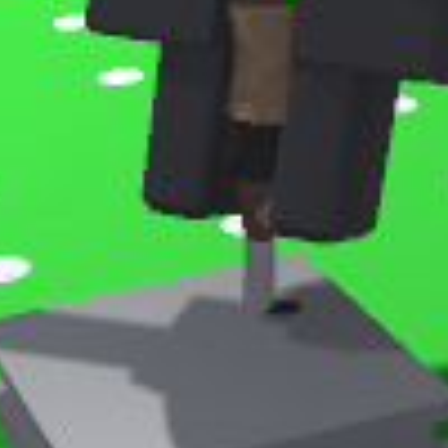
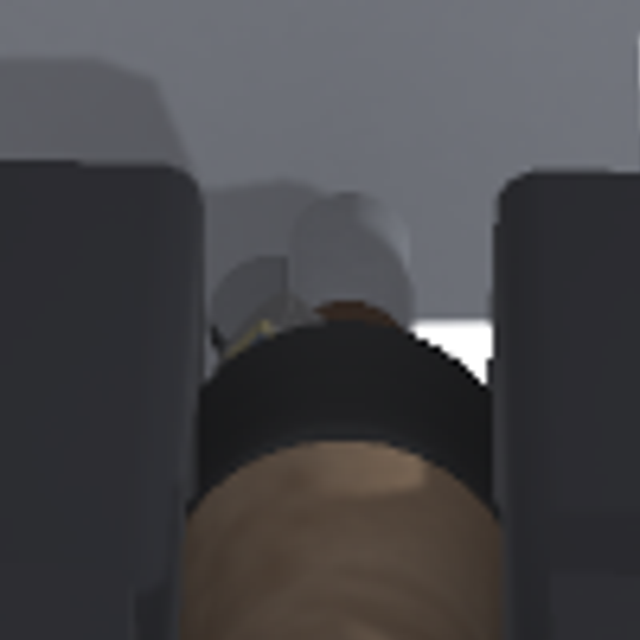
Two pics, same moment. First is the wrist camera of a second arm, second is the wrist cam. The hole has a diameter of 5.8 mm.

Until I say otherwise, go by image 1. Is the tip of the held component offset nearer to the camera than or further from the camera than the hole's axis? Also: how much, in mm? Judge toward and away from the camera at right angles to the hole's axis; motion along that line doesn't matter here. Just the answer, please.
Nearer, 2.3 mm
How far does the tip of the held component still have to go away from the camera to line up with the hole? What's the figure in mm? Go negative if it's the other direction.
2.3
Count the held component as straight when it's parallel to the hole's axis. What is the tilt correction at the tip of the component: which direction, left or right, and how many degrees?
Right, 4.7°
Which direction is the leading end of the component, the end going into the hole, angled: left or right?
left
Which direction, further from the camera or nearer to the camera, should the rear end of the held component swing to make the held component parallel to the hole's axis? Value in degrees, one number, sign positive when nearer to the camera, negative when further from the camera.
1.3
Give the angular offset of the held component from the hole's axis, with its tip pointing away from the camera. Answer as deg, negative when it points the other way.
-1.3
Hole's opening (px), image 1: [284, 307]
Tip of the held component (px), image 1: [258, 303]
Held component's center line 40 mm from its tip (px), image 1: [266, 57]
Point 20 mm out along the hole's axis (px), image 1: [279, 191]
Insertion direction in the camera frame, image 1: [0.07, 0.83, 0.56]
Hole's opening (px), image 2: [276, 319]
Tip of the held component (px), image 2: [348, 247]
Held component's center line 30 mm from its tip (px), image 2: [342, 577]
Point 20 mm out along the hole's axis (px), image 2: [297, 502]
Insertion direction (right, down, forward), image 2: [-0.07, -0.31, 0.95]
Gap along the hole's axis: 2.0 mm
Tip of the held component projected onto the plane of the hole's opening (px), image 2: [346, 231]
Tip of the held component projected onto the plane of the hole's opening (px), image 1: [258, 315]
